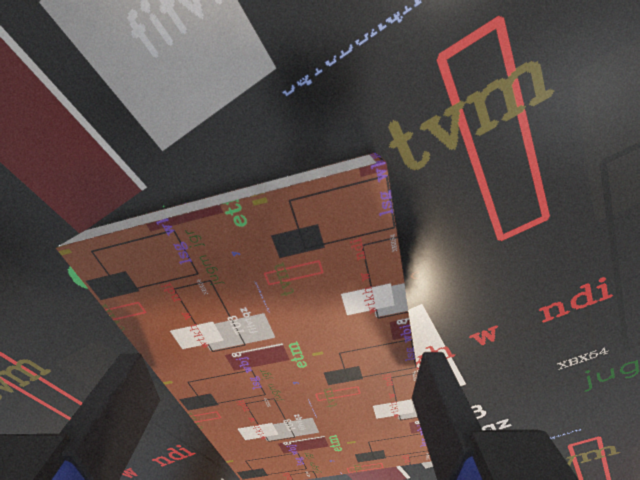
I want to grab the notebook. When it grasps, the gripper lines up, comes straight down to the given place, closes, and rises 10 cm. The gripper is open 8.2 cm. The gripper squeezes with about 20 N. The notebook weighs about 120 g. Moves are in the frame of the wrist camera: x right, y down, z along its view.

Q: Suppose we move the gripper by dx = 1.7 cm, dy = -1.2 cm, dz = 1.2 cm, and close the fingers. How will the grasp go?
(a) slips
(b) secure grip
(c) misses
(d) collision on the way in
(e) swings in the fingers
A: d
